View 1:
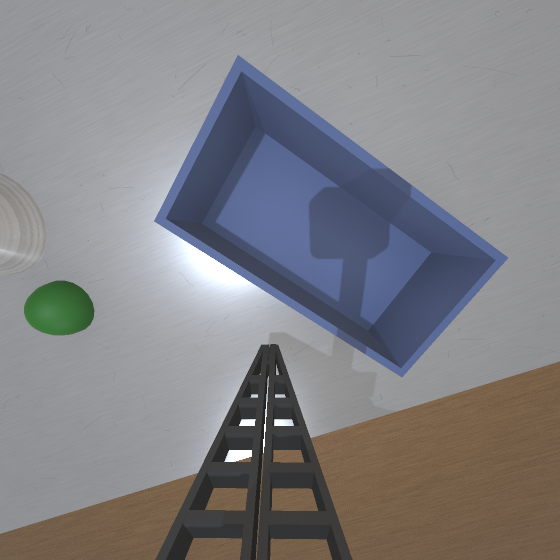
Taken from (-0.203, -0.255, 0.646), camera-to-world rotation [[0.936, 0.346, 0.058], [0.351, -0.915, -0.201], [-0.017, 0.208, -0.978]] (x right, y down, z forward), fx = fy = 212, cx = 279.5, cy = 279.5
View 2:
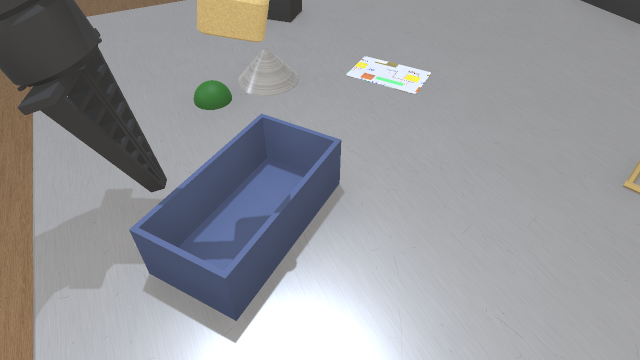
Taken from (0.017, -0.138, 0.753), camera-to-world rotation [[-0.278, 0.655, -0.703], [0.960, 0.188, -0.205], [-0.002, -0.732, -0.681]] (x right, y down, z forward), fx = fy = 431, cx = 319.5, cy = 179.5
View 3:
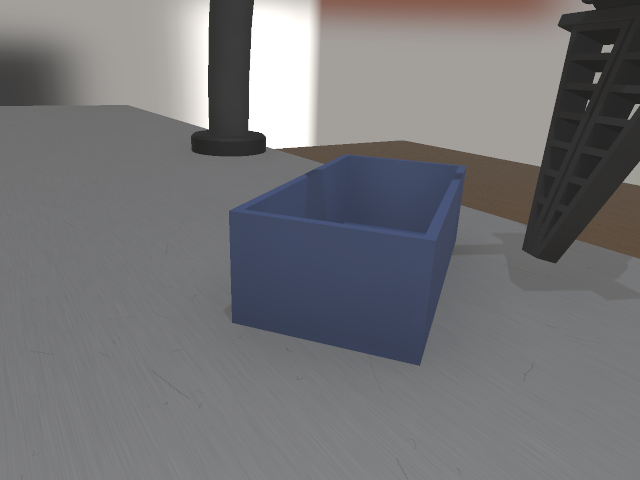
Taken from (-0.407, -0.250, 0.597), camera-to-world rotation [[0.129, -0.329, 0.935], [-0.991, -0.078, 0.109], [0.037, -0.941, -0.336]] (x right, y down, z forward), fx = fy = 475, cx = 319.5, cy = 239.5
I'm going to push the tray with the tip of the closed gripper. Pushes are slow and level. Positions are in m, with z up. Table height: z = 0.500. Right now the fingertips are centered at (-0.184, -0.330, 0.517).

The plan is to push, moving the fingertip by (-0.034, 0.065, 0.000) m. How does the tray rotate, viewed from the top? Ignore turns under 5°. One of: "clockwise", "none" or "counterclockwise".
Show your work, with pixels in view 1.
The push goes from (270, 350) to (253, 241).
In view 1, it goes mostly up.
The center of mass is at (321, 238).
The push's line passes left of the center of mass.
Pushing up, left of the center of mass, turns it clockwise.
Answer: clockwise

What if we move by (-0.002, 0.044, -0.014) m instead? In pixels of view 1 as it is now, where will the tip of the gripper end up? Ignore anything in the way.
(291, 284)

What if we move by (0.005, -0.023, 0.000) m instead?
(265, 381)
